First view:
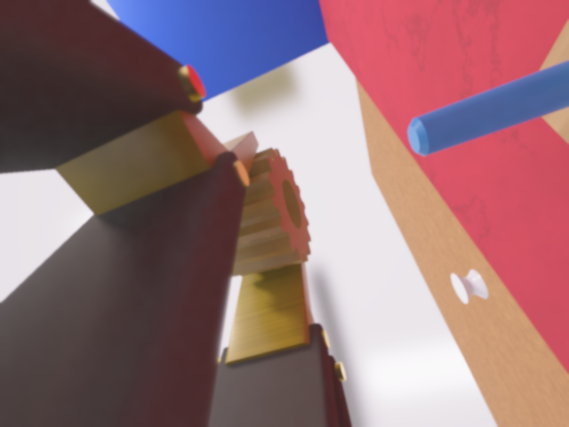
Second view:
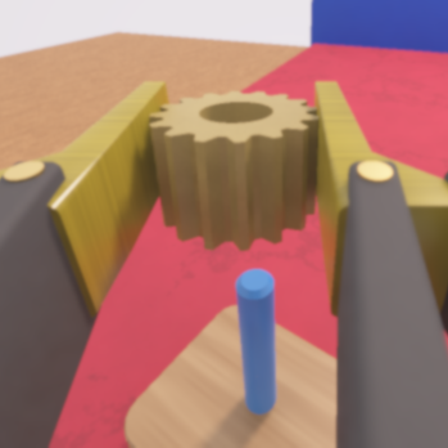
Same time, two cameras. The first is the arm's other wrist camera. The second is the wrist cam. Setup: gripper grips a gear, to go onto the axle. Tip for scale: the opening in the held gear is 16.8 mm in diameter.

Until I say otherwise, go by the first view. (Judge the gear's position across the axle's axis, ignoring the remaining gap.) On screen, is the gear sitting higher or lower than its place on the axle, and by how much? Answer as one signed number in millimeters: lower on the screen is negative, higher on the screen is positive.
-7.0 mm
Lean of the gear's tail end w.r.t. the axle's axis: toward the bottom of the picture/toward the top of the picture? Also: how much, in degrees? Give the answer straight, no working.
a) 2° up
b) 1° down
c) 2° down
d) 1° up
a
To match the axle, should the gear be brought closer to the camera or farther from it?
Farther
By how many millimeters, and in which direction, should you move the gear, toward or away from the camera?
15.7 mm away from the camera
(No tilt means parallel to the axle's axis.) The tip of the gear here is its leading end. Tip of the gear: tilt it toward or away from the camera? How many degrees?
Away, 4°
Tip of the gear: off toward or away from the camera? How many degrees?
Toward, 4°
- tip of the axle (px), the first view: [413, 139]
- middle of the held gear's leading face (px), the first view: [292, 203]
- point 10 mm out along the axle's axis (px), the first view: [384, 150]
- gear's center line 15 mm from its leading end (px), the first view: [251, 216]
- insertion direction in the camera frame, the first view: [0.93, -0.31, -0.22]
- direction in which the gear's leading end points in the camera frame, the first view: [0.92, -0.27, -0.28]
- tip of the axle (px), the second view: [254, 279]
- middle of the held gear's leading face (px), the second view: [240, 202]
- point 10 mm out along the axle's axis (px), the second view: [253, 257]
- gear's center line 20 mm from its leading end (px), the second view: [237, 127]
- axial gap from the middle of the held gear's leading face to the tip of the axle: 44.3 mm
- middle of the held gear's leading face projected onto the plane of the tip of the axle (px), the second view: [248, 323]
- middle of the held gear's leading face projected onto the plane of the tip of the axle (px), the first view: [437, 154]
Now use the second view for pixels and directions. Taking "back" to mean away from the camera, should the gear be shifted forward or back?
back
